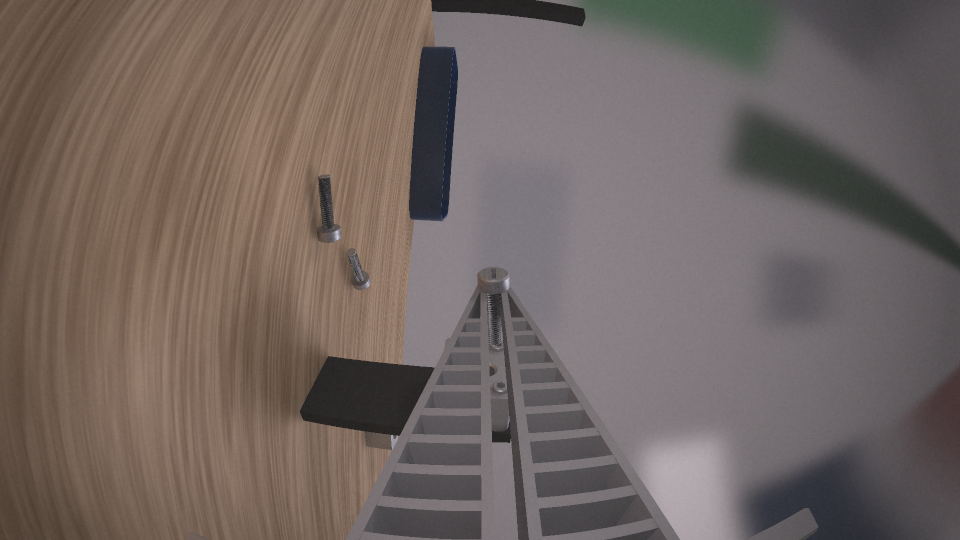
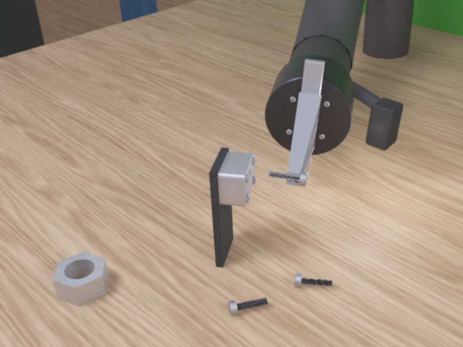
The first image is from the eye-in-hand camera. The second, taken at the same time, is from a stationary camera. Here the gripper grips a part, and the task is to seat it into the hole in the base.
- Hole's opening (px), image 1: (486, 369)
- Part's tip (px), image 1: (493, 341)
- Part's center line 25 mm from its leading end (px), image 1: (493, 285)
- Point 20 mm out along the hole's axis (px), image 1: (490, 330)
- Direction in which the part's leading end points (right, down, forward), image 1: [0.02, 0.90, 0.44]
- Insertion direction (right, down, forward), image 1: [-0.07, 0.90, 0.43]
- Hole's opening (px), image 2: (249, 174)
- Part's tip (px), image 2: (269, 173)
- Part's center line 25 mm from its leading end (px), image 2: (300, 178)
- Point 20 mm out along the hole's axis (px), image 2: (274, 176)
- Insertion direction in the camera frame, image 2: [-0.97, -0.08, 0.21]
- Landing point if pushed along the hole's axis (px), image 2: (249, 172)
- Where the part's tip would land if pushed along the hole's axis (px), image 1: (490, 370)

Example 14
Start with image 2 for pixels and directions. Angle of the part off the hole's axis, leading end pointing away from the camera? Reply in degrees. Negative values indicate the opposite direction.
-3

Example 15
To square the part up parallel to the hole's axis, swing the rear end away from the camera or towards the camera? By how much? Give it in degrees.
Towards, 3°

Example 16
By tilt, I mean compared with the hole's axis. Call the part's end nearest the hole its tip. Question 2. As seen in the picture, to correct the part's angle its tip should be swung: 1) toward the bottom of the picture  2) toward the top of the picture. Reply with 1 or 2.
1

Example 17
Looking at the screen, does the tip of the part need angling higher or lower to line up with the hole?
Lower

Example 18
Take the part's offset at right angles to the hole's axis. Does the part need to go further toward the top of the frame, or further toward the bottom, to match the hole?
Further toward the bottom

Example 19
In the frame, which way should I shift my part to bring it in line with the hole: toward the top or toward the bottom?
bottom

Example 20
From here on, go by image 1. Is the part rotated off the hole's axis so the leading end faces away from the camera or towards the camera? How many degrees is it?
Away, 1°
